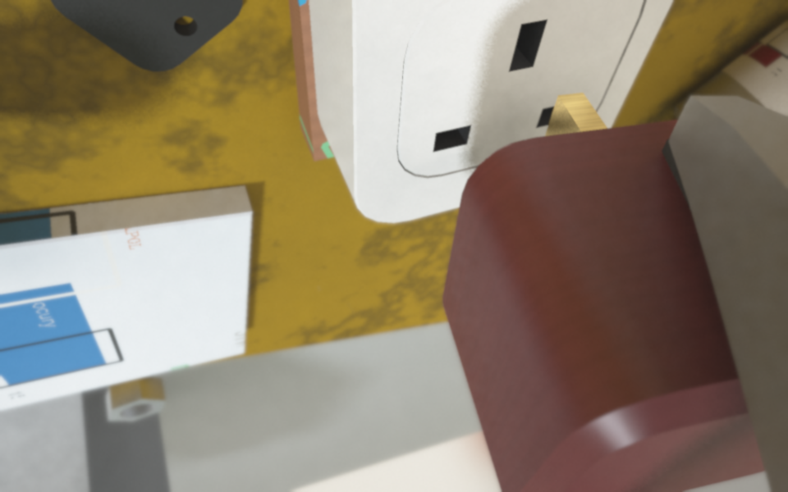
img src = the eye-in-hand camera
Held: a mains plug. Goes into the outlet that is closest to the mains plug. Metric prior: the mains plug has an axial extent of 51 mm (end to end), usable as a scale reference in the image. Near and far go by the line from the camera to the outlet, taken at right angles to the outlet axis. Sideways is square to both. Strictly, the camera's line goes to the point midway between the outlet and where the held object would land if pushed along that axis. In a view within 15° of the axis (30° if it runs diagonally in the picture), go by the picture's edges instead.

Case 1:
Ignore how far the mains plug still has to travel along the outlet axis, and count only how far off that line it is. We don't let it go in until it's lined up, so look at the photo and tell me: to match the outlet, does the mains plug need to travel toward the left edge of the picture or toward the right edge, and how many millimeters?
Toward the right edge, 2.3 mm

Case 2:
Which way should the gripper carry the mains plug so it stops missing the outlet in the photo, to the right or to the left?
It should carry it to the right.

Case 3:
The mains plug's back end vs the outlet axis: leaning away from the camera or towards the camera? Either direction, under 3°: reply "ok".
towards

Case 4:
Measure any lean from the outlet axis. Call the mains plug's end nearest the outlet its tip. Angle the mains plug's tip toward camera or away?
toward

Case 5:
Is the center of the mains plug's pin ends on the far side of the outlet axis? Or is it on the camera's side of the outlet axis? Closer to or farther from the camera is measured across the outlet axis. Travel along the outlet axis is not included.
far side

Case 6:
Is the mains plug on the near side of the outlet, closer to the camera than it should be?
No

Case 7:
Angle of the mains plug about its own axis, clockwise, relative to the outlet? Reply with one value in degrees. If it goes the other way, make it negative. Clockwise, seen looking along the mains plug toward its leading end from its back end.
-1

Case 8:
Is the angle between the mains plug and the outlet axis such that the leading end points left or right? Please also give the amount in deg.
6° right

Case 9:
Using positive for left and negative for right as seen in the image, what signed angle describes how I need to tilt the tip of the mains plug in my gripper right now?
6°

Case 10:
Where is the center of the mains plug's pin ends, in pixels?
(549, 149)

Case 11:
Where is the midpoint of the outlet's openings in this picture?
(516, 84)

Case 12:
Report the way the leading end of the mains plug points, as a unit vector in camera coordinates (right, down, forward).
[-0.21, -0.78, 0.60]

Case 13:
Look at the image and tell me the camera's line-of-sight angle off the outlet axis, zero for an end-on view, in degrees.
50

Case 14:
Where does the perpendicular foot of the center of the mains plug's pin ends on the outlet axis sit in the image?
(556, 134)

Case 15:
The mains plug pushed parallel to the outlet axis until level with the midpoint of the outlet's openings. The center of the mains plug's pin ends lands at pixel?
(511, 100)
